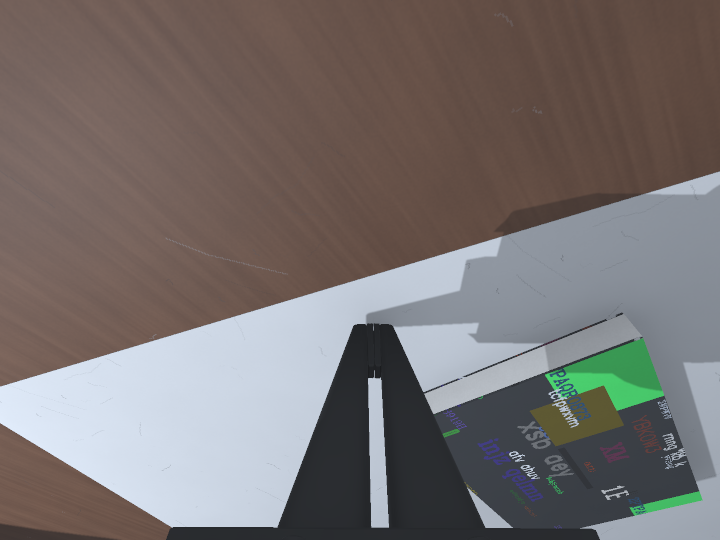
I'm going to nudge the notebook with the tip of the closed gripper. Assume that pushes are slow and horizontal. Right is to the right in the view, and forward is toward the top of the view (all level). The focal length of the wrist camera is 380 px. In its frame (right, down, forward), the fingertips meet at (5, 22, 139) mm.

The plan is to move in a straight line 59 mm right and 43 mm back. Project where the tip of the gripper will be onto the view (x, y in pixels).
(507, 399)

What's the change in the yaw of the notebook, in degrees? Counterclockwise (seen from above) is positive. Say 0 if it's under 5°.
0
